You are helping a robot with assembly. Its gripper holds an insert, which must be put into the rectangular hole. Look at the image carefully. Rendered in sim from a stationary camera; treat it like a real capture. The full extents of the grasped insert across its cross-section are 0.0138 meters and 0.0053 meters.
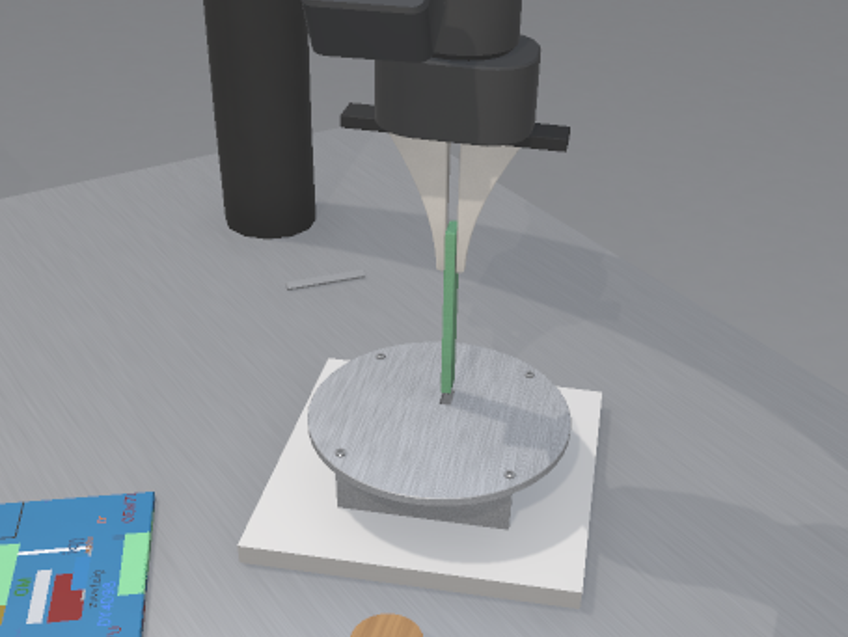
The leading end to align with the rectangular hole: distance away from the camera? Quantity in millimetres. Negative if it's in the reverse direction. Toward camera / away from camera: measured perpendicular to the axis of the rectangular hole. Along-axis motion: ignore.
-0.3
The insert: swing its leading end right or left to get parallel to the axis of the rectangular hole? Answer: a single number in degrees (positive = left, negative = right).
0
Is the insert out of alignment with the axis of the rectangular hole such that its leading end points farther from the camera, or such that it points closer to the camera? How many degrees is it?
0 degrees
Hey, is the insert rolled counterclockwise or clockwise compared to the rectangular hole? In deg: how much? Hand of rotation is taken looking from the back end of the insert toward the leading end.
Unclear from this view: probably between 19 degrees clockwise and 10 degrees counterclockwise. A closer look or another angle would help.
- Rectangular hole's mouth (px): (447, 396)
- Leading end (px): (447, 386)
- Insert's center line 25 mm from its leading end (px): (448, 346)
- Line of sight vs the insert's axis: 55 degrees
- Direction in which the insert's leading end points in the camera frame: [-0.06, 0.79, 0.61]
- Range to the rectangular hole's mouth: 55.8 cm
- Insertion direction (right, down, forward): [-0.06, 0.79, 0.61]
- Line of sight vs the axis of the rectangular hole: 54 degrees
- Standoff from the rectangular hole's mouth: 6.3 mm
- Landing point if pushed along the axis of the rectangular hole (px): (447, 396)
